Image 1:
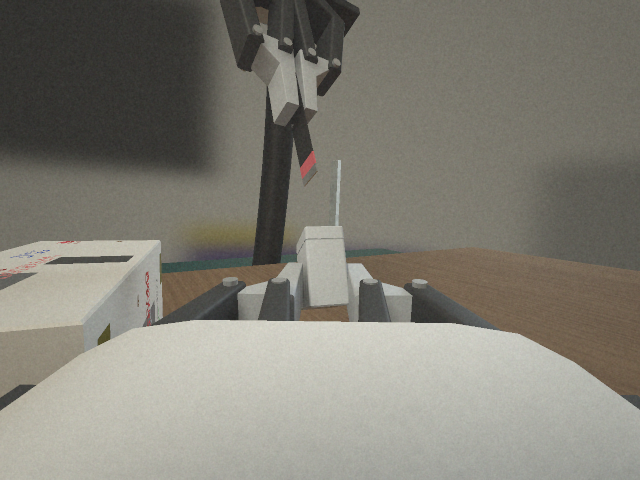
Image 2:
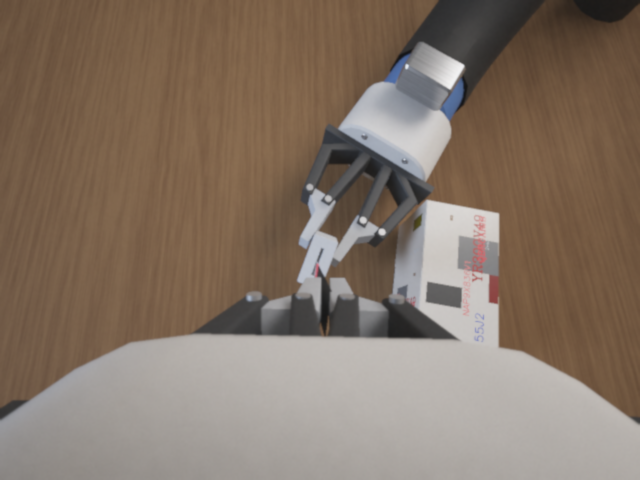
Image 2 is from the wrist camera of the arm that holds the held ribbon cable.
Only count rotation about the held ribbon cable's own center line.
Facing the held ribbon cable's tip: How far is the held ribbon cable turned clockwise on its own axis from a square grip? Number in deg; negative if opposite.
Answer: -6.9
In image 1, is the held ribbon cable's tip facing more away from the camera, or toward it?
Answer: toward
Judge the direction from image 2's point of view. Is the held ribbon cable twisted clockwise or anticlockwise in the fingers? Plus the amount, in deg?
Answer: 6.9 deg clockwise
